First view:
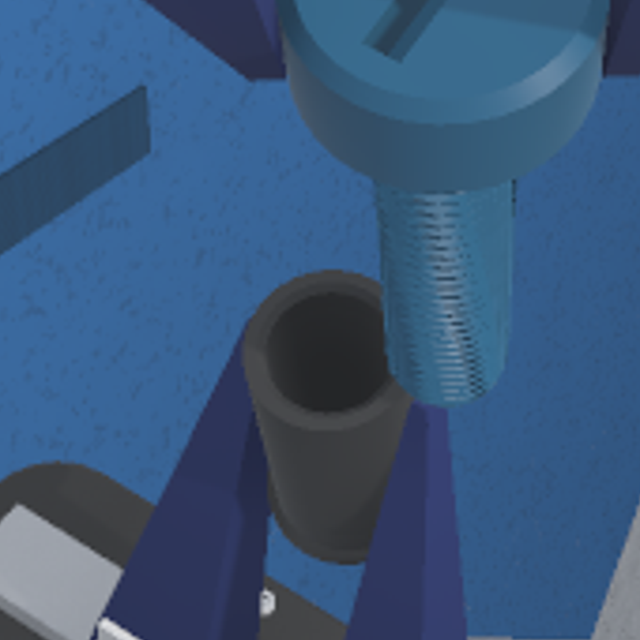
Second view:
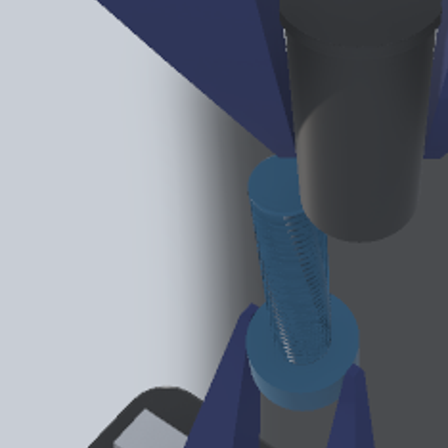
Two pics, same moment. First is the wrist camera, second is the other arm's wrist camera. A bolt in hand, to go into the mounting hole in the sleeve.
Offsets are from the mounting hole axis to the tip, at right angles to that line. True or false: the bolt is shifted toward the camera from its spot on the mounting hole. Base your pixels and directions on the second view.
False
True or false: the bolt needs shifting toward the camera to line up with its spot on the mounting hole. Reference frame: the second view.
True
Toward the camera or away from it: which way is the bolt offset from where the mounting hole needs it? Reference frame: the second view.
Away
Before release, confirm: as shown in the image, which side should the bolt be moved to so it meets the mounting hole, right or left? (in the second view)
Right
